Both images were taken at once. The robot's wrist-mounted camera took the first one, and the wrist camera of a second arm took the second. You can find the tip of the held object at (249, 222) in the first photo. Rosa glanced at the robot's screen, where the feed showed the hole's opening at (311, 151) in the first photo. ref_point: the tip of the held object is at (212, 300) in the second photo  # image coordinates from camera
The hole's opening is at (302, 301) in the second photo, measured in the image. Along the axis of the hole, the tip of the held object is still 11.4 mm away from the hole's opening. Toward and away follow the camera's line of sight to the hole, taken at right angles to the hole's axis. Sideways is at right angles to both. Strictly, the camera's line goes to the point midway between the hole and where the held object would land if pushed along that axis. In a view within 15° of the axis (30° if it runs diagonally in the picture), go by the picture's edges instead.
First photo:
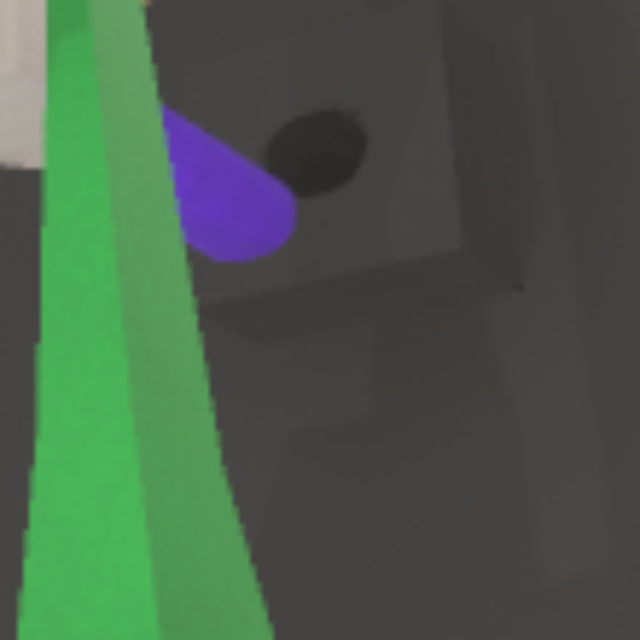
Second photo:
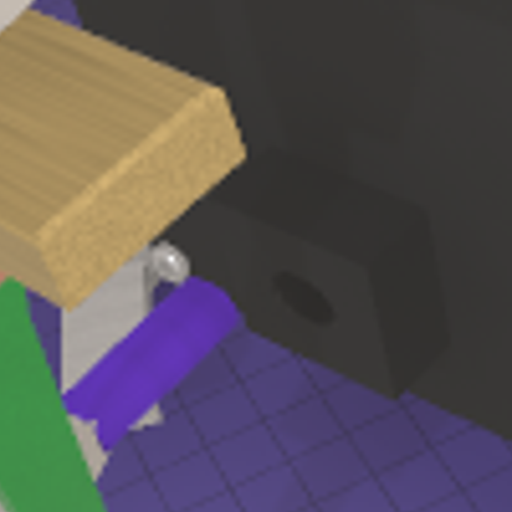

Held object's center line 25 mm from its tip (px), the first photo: (48, 97)
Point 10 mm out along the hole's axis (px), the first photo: (246, 106)
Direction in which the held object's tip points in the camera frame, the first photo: [0.60, 0.39, 0.70]
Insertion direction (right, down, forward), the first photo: [0.60, 0.39, 0.70]
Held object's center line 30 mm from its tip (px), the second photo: (13, 494)
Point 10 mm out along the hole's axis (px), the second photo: (244, 358)
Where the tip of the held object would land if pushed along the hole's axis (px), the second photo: (282, 235)
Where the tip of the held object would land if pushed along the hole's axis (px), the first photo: (325, 269)
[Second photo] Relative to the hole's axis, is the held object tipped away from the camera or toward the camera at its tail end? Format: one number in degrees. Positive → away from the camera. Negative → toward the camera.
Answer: 0
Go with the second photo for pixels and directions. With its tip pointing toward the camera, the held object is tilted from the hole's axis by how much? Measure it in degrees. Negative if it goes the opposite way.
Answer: 0
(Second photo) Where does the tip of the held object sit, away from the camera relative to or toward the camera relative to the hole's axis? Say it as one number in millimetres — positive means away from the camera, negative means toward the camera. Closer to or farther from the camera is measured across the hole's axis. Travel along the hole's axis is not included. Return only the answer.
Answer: -7.0
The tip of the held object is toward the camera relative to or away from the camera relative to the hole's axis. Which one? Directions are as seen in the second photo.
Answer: Toward
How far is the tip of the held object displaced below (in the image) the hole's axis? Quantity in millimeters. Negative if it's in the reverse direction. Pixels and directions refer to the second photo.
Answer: -6.7
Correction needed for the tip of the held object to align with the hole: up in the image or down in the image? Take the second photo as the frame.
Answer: Down
